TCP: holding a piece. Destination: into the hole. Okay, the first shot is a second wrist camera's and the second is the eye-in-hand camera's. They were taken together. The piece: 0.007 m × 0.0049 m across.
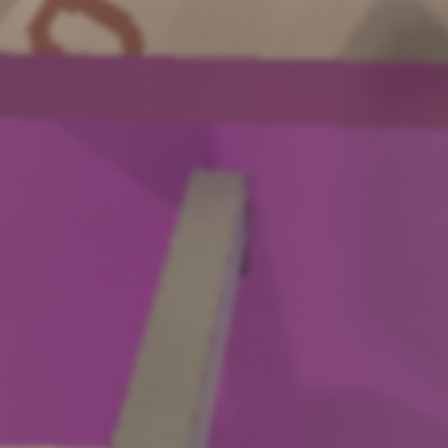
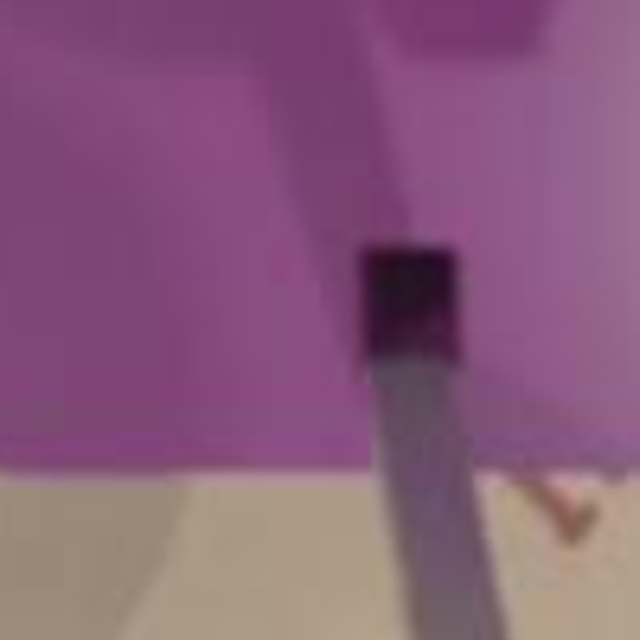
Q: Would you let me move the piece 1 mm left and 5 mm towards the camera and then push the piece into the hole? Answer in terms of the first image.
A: Not yet. That move goes the wrong way. Swing the piece's back end 7° right, pivoting on its tip. Shift the piece 1 mm left and 5 mm away from the camera. Then slide it straight in.
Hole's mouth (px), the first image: [214, 238]
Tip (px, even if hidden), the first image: [218, 206]
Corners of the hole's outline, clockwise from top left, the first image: [183, 196], [247, 198], [245, 279], [182, 277]
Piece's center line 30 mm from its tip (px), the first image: [174, 387]
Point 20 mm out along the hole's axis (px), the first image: [220, 352]
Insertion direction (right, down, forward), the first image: [0.04, -0.21, 0.98]
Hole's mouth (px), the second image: [410, 310]
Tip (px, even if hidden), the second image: [409, 408]
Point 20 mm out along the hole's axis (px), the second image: [398, 488]
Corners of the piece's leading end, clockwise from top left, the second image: [371, 363], [442, 358], [446, 452], [377, 457]
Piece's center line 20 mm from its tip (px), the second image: [445, 595]
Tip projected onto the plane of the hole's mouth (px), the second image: [411, 381]
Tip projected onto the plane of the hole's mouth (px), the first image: [217, 190]

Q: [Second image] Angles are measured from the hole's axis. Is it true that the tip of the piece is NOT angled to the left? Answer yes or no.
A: no

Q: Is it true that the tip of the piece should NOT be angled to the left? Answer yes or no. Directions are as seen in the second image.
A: yes
